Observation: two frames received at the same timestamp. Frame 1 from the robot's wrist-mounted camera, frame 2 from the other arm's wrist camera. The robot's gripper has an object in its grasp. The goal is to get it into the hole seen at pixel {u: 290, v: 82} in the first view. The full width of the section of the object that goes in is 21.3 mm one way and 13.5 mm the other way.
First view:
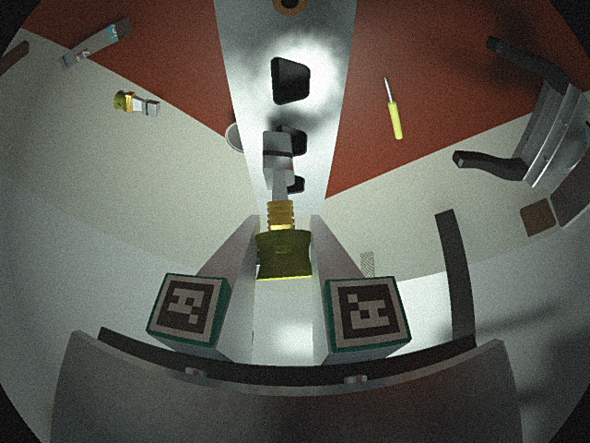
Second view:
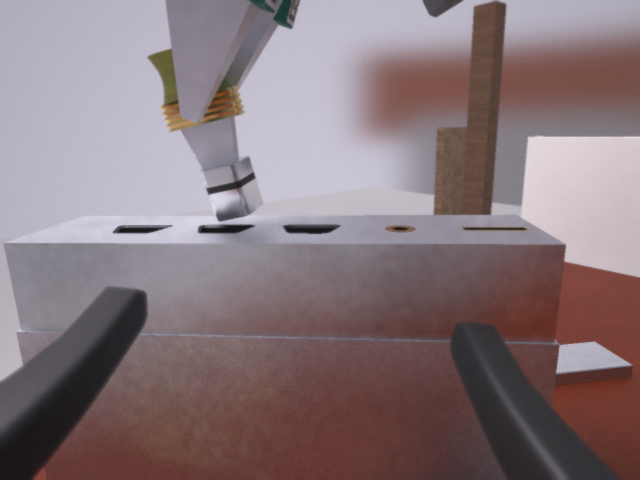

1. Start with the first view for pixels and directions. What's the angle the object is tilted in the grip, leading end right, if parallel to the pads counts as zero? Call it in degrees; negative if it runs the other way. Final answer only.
-5
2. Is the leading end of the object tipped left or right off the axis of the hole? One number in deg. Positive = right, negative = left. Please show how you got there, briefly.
Leading end at (277, 142)
50 mm back along its center line: (283, 240)
If it were straight, that would be at (262, 232)
The difference has a component of 23.1 px right
At about 2.56 px/mm, that's 23.1 / 2.56 = 9.0 mm
Its back end leans asin(9.0 / 50) = 10° that way, so its leading end points left
Answer: -10
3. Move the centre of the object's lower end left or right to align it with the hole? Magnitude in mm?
0.3 mm right
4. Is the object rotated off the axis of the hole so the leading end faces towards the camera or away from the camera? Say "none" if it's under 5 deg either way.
towards
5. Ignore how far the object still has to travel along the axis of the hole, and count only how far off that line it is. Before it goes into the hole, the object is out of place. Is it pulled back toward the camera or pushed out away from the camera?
Pushed out
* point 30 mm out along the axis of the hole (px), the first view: (283, 118)
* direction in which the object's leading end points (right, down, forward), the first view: [-0.08, -0.95, 0.29]
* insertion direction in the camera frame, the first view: [0.07, -0.88, 0.48]
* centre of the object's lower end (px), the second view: (237, 213)
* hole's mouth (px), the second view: (310, 228)
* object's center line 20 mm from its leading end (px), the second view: (222, 167)
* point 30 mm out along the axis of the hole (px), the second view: (307, 153)
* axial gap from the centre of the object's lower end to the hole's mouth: 5.0 mm
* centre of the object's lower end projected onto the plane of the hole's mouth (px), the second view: (237, 225)
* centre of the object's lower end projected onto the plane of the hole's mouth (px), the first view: (278, 136)
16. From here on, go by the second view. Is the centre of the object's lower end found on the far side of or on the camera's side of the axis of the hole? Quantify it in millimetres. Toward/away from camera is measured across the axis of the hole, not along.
13.0 mm to the far side
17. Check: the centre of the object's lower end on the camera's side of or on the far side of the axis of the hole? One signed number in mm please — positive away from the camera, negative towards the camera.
13.0
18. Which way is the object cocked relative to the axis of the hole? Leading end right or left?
right
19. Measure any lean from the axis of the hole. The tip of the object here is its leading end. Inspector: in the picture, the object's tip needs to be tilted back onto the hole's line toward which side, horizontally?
Left
